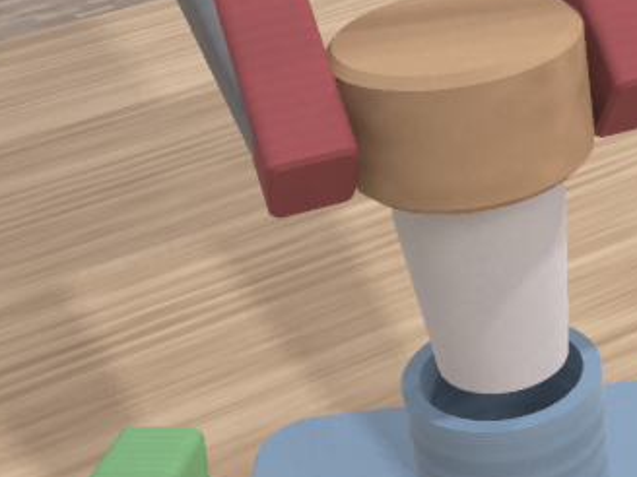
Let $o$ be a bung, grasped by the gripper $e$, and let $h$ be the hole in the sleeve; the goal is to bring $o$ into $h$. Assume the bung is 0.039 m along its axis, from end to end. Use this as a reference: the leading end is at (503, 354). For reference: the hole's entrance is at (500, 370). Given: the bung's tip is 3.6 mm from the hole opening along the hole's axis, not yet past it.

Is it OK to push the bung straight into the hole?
Not yet. Move the bung 2 mm further from the camera. Then guide it straight in.
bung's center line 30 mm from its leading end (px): (464, 113)
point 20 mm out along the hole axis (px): (480, 220)
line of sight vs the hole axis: 56 degrees
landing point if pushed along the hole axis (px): (506, 380)
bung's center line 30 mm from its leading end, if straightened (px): (470, 112)
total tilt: 1 degree
